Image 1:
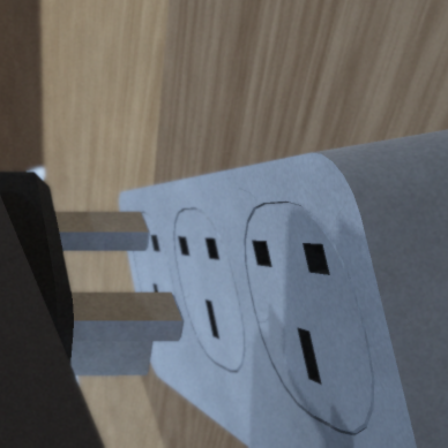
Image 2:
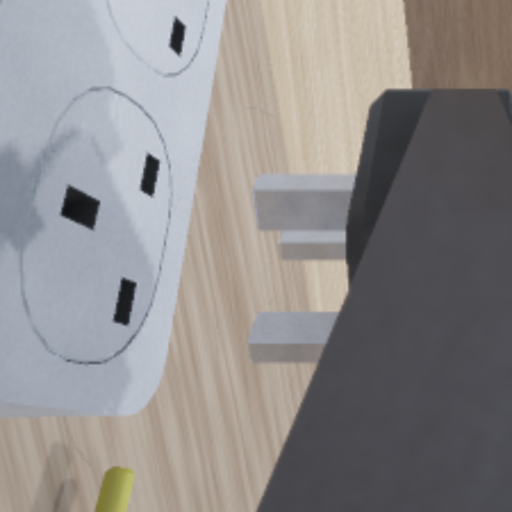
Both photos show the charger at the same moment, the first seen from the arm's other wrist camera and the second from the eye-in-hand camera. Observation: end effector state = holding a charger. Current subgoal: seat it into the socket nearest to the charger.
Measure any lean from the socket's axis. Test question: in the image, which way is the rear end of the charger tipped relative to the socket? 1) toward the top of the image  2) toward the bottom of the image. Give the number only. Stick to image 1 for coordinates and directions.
1
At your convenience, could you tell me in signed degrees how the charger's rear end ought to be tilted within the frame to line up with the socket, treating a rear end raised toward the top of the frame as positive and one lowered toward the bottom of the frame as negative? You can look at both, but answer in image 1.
-9°
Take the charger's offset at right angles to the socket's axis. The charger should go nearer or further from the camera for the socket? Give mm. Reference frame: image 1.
Further, 3.9 mm.
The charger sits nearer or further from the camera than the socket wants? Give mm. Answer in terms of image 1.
Nearer, 3.9 mm.
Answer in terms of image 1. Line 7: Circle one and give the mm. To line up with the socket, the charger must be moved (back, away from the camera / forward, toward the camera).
Back, away from the camera, 3.9 mm
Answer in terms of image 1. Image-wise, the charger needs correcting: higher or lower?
Lower
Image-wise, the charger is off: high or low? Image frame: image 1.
High
